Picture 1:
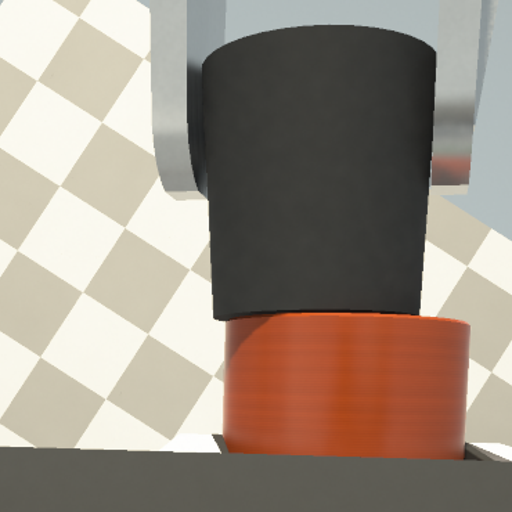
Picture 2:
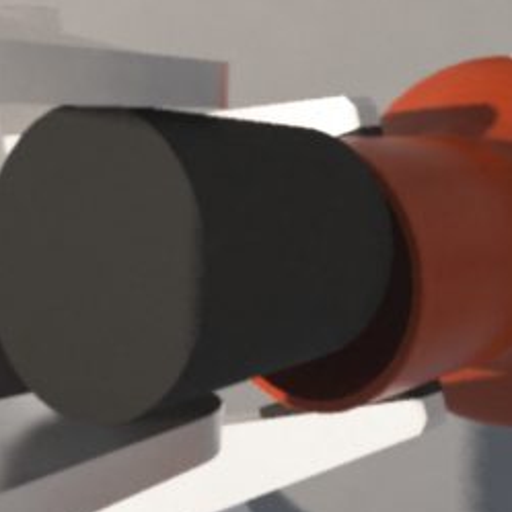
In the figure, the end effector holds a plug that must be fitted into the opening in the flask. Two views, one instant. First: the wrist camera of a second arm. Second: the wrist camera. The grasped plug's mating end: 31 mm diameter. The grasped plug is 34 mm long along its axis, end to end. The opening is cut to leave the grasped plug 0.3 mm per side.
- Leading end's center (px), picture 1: (315, 318)
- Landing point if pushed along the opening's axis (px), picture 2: (297, 240)
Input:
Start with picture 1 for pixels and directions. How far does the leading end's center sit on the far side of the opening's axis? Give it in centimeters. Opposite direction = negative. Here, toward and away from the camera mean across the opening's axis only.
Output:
-0.1
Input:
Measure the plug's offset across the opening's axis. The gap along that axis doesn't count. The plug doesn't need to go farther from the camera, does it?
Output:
Yes, it does.
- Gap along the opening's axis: 0.0 cm
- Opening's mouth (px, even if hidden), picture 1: (346, 322)
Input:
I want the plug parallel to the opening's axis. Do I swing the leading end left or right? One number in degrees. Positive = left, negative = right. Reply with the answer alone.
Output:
+1
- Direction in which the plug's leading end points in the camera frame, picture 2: [0.57, 0.00, 0.82]
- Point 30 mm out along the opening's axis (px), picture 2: (131, 307)
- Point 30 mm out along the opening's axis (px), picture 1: (354, 107)
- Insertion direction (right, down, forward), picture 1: [-0.02, 0.99, 0.11]
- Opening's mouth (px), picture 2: (306, 275)
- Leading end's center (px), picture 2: (295, 241)
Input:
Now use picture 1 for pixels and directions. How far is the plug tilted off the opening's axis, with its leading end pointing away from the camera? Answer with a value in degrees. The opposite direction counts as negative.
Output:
0
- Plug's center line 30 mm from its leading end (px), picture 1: (318, 101)
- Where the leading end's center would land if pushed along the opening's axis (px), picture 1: (315, 321)
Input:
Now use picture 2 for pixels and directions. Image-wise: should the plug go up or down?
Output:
Down
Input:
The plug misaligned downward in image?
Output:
No
